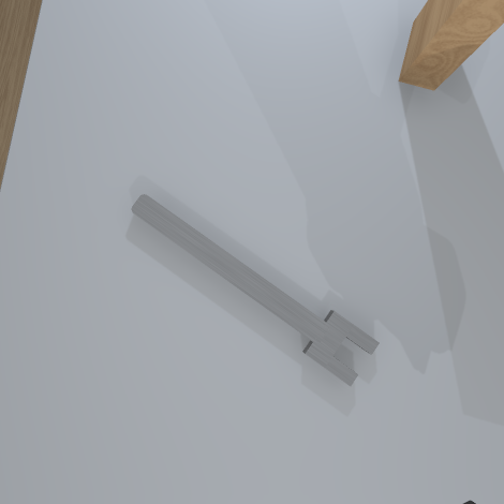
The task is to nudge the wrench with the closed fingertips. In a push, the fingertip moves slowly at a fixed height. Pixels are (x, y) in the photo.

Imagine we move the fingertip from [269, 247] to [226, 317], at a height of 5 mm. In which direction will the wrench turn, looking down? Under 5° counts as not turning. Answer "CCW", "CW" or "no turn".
CCW
